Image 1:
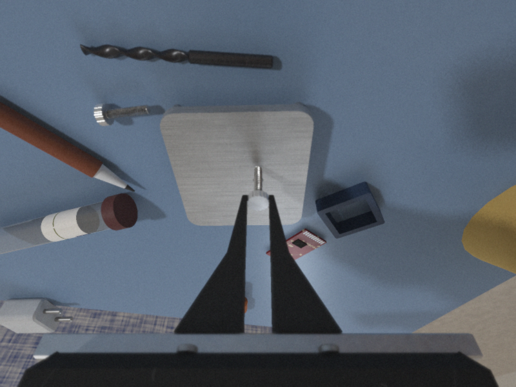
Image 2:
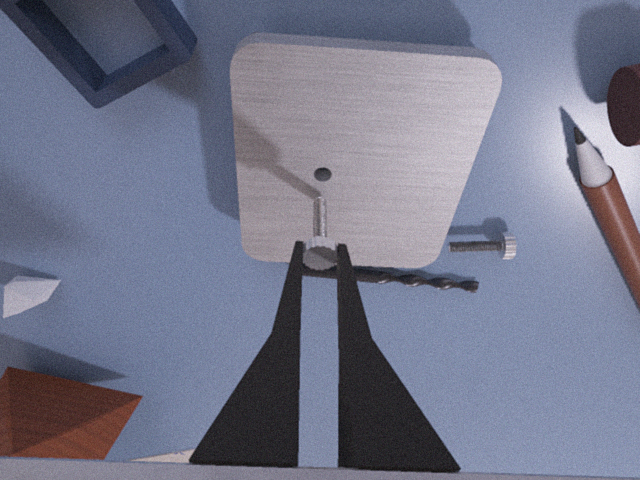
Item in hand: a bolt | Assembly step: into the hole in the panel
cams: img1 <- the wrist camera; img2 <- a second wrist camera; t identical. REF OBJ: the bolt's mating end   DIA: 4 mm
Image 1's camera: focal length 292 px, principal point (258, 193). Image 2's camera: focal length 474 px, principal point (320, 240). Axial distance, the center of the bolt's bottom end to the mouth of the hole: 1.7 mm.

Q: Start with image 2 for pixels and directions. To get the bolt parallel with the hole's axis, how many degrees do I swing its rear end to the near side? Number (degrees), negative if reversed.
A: 0.0

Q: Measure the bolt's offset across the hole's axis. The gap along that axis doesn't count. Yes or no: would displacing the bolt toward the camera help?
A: Yes

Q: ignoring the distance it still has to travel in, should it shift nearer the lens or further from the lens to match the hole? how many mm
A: nearer the lens, 8.8 mm
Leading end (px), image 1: (258, 169)
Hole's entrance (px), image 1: (258, 180)
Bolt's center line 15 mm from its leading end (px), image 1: (258, 191)
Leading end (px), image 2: (320, 201)
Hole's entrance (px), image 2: (322, 174)
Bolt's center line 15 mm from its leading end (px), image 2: (319, 238)
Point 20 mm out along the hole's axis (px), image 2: (323, 223)
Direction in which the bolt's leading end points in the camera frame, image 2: [0.00, -0.72, 0.70]
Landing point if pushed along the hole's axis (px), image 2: (320, 198)
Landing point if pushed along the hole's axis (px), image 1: (258, 166)
